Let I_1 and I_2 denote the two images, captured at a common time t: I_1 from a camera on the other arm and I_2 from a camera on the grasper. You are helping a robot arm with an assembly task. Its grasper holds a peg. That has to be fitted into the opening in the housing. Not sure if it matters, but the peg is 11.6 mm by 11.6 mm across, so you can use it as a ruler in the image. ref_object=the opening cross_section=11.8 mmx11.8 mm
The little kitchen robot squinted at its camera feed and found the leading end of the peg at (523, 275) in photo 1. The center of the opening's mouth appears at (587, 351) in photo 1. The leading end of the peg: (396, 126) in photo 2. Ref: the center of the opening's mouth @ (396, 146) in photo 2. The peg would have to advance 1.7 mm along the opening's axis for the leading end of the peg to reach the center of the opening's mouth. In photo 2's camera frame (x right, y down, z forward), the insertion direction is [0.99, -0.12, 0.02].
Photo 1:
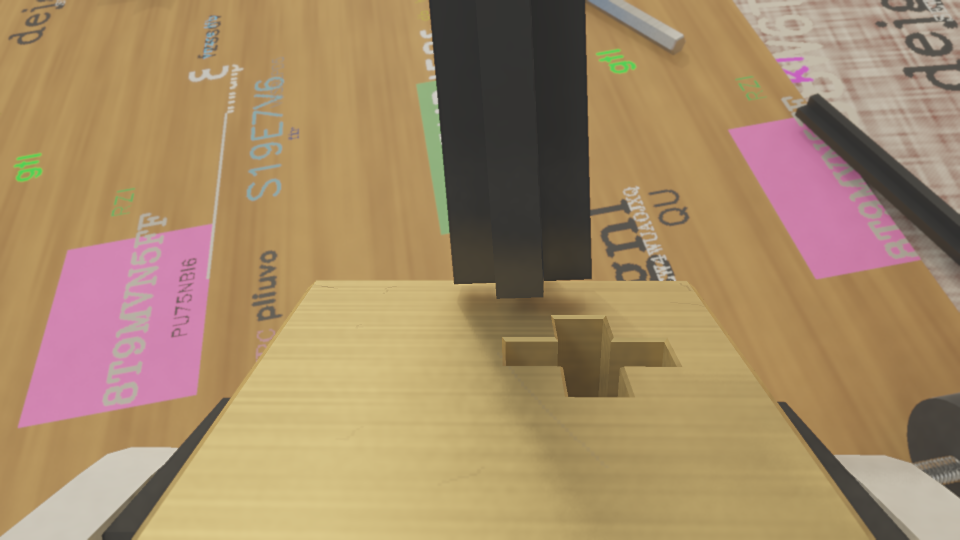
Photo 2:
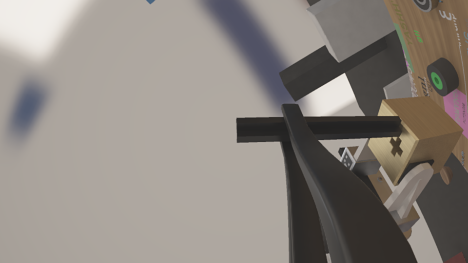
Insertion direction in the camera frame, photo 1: [0.01, 0.93, 0.36]
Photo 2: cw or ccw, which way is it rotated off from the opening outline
cw
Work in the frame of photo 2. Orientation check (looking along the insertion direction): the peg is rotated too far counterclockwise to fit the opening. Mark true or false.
False
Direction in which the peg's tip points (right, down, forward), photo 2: [1.00, -0.02, 0.01]
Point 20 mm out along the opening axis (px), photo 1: (603, 60)
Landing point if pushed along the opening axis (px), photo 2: (398, 126)
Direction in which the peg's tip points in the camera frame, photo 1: [0.08, 0.95, 0.29]
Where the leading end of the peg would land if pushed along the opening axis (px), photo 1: (522, 292)
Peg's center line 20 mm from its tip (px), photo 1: (509, 30)
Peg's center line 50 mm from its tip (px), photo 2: (311, 128)
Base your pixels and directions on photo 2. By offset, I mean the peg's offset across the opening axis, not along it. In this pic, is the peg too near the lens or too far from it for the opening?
Too near
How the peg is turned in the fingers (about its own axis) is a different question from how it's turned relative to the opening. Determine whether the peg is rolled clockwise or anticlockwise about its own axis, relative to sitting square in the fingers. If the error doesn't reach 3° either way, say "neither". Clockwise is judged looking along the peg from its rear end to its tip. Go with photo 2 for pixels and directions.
Clockwise
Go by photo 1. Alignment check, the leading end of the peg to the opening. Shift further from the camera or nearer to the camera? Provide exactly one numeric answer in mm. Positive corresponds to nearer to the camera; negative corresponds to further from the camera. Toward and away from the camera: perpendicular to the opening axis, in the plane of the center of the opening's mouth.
10
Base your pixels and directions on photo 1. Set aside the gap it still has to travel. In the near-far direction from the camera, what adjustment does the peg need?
Move it nearer the camera.
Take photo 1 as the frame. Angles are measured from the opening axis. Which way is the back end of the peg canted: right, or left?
It's canted left.
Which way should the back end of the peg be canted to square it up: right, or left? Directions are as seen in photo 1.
It should be canted right.
